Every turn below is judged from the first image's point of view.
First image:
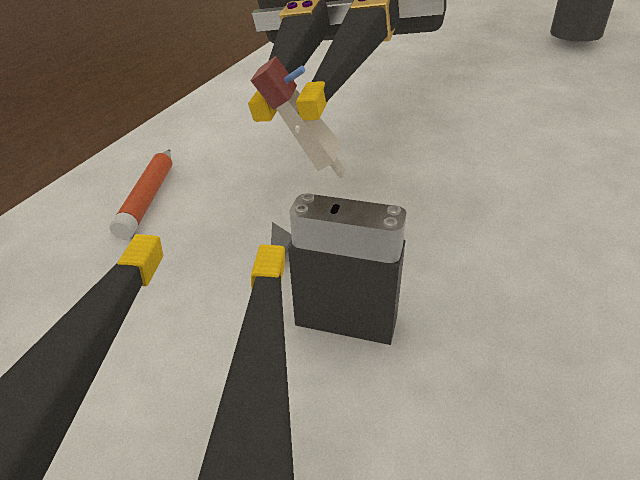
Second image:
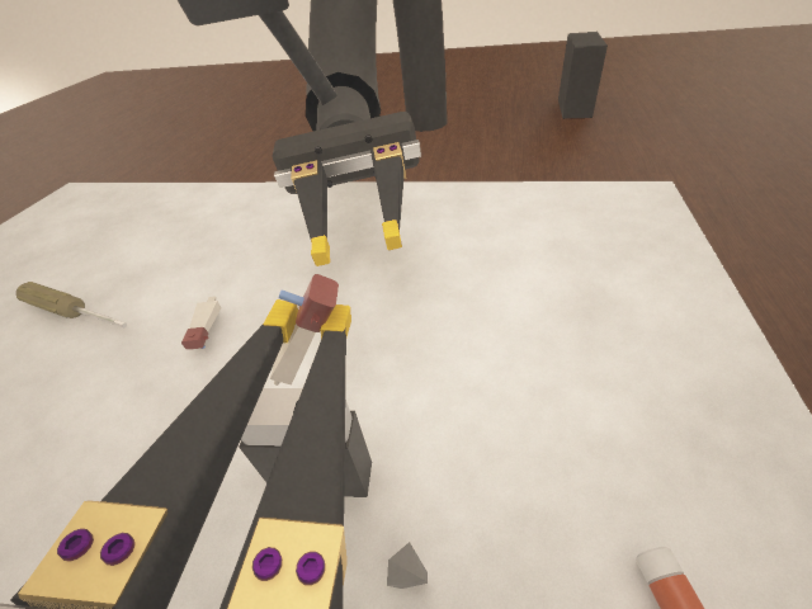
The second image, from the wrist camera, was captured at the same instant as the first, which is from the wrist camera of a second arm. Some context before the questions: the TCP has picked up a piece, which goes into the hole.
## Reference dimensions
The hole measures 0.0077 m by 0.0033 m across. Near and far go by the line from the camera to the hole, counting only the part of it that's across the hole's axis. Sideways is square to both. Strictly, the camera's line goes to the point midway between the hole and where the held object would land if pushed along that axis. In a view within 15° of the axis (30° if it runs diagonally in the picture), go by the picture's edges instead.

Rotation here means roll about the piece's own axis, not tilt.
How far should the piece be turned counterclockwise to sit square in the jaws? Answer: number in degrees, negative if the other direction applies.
-7
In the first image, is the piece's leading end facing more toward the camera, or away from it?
away
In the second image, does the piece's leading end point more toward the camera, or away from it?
away
